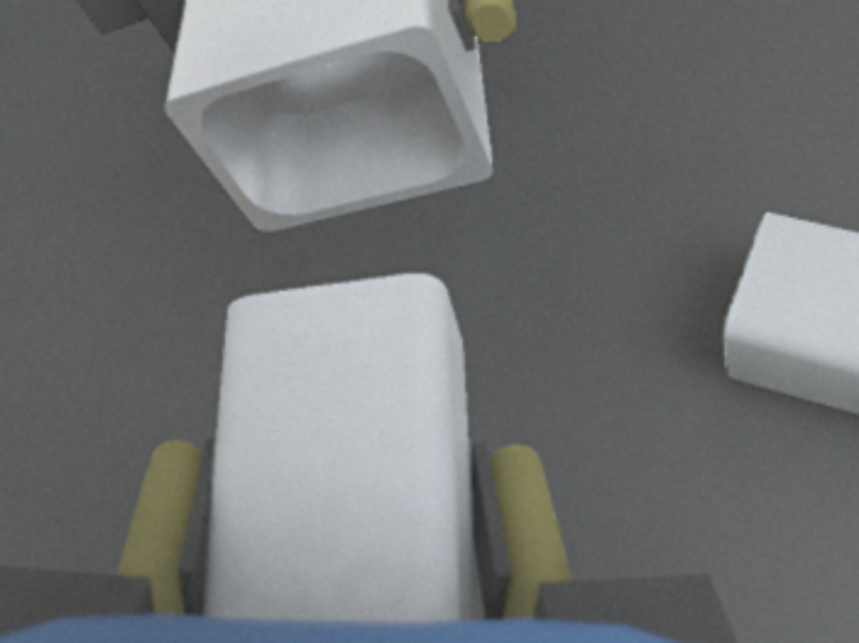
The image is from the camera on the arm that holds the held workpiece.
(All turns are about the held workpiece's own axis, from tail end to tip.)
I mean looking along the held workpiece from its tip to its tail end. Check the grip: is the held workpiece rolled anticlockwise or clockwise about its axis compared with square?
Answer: Clockwise
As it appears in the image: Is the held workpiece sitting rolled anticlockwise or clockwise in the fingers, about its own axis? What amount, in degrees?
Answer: 14.9 degrees anticlockwise
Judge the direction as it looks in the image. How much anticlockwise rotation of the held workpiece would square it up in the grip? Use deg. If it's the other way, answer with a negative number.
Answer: -14.9
